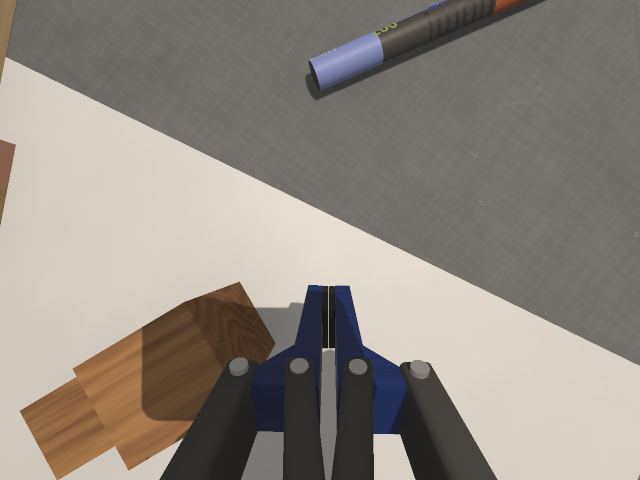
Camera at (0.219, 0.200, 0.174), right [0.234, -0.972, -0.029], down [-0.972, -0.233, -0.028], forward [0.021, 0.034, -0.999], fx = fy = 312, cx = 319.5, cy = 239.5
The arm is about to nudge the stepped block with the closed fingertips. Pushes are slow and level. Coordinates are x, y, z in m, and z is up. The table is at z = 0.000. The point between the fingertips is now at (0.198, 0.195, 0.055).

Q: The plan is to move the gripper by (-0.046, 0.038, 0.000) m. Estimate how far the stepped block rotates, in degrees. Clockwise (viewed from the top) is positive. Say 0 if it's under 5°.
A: 20

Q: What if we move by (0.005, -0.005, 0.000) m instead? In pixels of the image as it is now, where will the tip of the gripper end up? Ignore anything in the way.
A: (345, 295)

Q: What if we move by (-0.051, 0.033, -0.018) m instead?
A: (228, 391)

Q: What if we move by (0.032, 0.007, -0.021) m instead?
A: (329, 222)

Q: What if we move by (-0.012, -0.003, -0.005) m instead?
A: (328, 333)

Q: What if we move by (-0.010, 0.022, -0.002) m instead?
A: (268, 314)

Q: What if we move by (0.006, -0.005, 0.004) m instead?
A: (346, 295)
